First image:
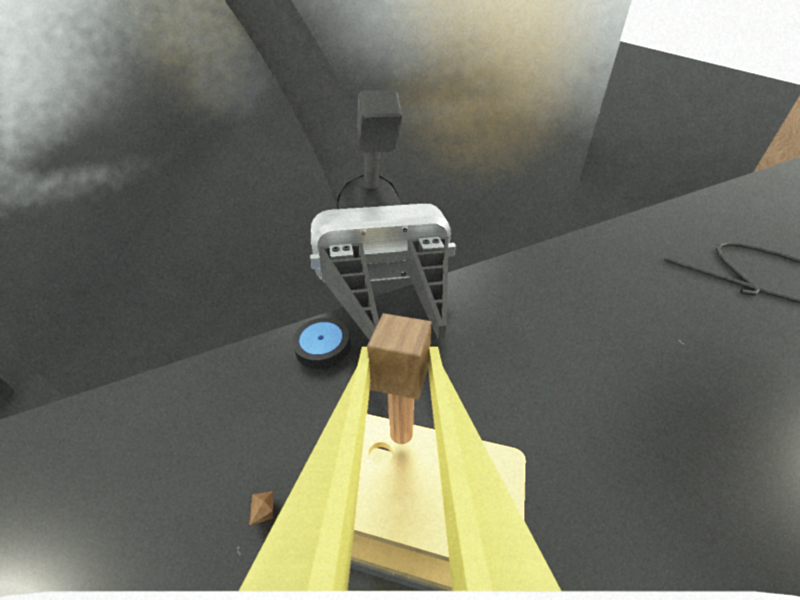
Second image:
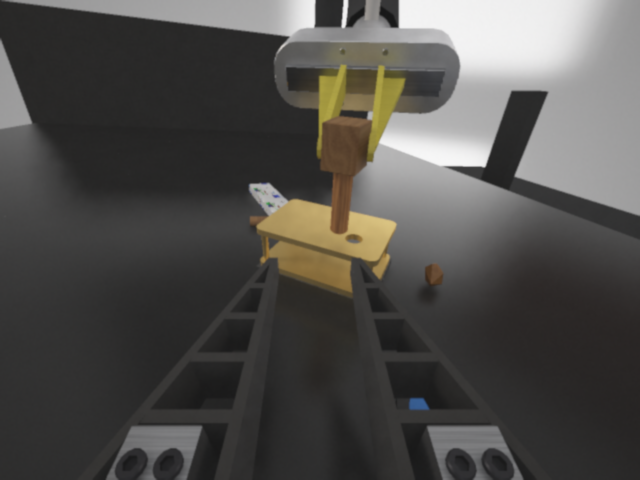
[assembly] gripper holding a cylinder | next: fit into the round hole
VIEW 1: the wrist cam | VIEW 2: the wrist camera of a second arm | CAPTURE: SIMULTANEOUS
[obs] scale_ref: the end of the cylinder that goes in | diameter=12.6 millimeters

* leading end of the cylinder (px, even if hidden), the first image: x=401, y=435
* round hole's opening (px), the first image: x=380, y=452
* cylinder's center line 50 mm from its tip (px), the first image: x=400, y=370
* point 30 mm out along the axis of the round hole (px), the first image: x=378, y=417
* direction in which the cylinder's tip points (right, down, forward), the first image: [0.01, 0.80, 0.60]
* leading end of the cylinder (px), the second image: x=338, y=230
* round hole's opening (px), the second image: x=353, y=238
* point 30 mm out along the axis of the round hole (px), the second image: x=358, y=201
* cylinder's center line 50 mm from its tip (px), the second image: x=344, y=160
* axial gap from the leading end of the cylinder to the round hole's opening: 8.2 mm
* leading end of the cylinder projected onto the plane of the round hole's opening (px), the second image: x=338, y=240
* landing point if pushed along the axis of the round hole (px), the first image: x=401, y=444
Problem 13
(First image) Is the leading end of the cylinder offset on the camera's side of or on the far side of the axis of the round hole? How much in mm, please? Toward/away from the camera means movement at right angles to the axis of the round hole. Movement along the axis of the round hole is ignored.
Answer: far side, 4.4 mm
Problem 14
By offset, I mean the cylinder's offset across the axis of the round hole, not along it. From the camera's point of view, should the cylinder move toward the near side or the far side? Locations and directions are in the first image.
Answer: Toward the near side.
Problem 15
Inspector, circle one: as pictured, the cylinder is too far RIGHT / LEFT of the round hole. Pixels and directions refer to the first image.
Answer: Right
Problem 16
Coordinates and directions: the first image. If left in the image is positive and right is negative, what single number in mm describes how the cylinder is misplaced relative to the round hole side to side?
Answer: -11.4 mm
